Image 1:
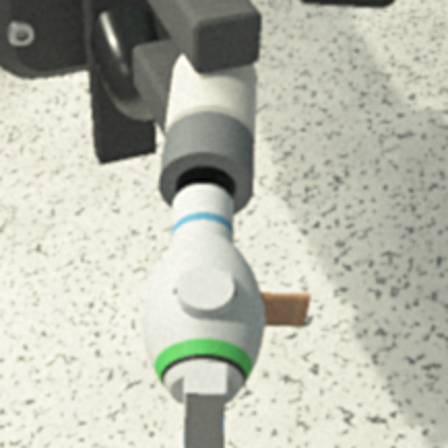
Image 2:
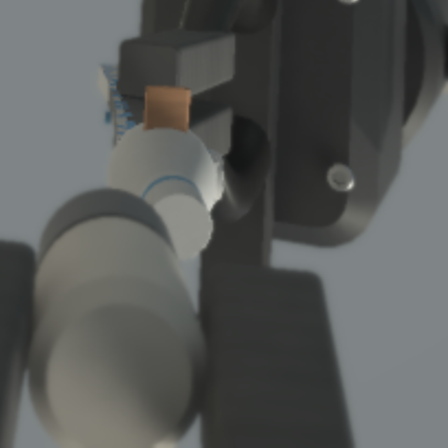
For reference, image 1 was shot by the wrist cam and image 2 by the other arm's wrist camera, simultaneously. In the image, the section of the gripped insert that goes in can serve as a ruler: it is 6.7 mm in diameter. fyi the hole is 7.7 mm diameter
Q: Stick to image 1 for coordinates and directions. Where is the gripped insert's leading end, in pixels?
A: (203, 204)
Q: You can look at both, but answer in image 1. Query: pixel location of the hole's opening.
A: (205, 187)
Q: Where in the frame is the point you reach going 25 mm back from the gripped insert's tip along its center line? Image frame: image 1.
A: (203, 399)
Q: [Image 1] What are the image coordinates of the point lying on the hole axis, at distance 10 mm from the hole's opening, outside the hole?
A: (200, 246)
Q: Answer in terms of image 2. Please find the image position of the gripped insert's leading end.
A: (178, 227)
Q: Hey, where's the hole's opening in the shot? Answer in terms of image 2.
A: (105, 258)
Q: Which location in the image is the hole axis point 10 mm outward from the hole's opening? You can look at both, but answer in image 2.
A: (101, 225)
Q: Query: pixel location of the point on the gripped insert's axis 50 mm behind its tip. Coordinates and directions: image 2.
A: (135, 105)
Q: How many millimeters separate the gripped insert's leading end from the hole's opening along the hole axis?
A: 11 mm
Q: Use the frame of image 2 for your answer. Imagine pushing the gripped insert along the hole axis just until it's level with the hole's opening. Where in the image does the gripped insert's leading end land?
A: (191, 262)
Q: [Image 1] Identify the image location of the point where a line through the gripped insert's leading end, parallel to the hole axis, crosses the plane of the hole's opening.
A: (208, 142)
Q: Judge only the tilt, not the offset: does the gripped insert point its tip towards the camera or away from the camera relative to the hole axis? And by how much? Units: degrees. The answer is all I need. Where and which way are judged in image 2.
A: Away, 3.9°
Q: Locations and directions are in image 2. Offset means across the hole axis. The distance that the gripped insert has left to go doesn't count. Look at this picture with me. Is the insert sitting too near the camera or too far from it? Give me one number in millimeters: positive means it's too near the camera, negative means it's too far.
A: -2 mm
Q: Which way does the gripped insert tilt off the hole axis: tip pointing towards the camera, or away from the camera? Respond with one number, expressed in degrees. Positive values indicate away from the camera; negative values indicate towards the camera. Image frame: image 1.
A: -1.1
